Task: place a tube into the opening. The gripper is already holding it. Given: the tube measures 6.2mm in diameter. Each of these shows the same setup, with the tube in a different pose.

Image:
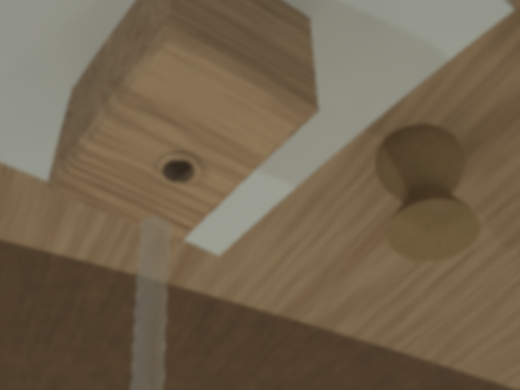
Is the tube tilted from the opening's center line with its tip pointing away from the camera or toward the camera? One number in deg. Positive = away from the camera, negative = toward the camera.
-7.9
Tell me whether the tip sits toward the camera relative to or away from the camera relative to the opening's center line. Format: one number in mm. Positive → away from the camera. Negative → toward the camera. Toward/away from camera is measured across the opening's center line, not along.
4.3
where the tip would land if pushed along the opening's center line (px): (160, 183)
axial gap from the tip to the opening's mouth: 12.6 mm

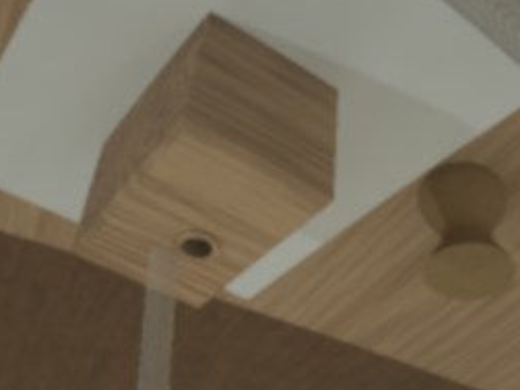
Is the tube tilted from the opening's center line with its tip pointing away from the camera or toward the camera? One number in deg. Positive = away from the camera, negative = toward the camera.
2.6
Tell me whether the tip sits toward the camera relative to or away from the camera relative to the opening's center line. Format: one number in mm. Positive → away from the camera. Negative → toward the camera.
2.0
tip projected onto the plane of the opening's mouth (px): (165, 248)
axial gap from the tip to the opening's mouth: 1.9 mm

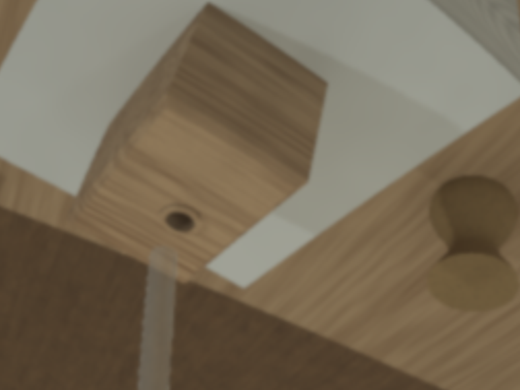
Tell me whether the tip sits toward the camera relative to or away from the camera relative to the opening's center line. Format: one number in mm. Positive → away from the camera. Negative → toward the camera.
-2.5
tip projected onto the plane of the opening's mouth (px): (177, 214)
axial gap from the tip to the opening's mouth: 12.6 mm

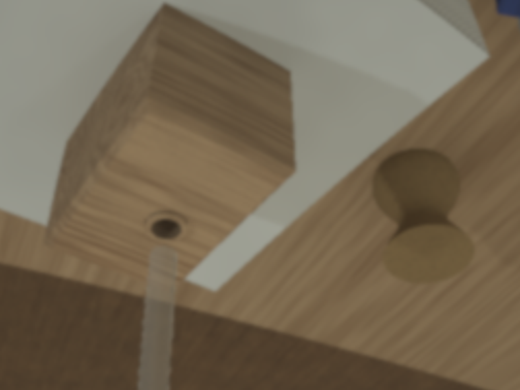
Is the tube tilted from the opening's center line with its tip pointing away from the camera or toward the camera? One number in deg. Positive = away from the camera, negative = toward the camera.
0.0
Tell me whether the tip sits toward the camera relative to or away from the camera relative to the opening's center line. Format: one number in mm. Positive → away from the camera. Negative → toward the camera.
0.0
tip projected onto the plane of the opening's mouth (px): (166, 229)
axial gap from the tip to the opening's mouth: 7.7 mm

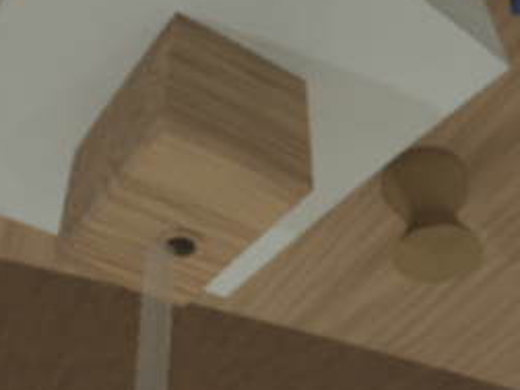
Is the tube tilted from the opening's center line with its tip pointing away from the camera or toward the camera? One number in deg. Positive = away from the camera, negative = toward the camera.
0.7
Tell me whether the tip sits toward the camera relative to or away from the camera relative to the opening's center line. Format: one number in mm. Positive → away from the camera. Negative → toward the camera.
-0.2
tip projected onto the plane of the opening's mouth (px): (161, 245)
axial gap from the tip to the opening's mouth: 1.9 mm

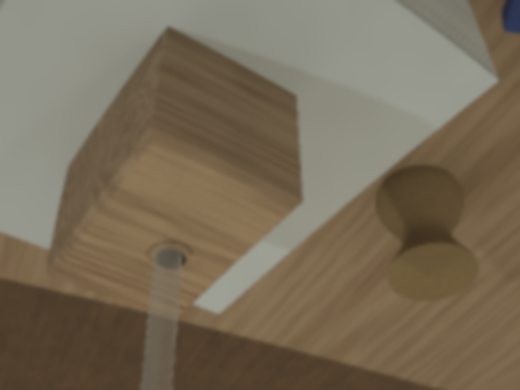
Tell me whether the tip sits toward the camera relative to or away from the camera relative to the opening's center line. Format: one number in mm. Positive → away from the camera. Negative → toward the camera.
-1.3
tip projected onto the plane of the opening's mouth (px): (168, 255)
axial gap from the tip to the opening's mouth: 0.2 mm

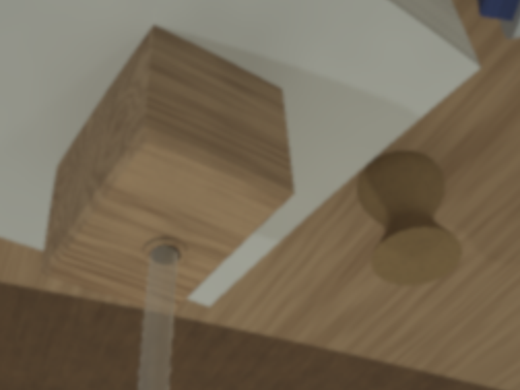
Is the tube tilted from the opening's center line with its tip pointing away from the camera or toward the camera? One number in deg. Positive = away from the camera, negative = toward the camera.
0.1
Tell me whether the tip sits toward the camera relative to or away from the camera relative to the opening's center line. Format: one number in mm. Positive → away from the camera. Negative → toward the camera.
-3.0
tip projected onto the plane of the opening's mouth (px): (164, 246)
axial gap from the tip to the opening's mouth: 2.3 mm

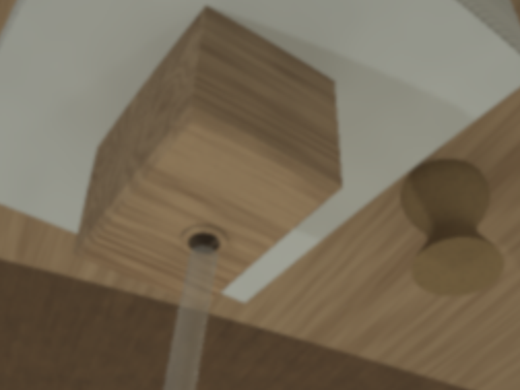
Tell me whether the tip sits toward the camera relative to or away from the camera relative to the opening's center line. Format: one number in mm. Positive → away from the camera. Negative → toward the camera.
3.0
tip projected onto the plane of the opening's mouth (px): (204, 251)
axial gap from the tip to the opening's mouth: 0.9 mm
